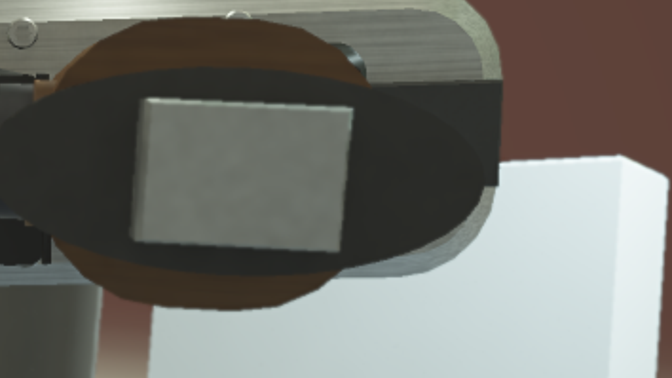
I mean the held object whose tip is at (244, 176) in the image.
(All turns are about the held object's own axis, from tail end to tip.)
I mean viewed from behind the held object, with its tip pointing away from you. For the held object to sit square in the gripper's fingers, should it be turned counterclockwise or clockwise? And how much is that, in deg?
clockwise, 4°

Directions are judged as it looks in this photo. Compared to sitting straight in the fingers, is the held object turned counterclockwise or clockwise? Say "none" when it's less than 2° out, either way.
clockwise
